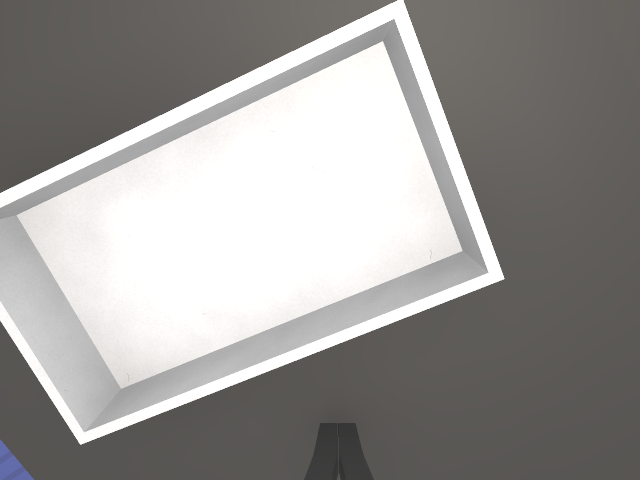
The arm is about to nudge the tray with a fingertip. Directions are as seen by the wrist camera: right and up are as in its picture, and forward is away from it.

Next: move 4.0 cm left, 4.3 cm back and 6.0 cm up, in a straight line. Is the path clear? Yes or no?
No

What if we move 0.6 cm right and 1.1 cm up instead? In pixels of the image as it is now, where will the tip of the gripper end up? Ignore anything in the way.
(350, 407)
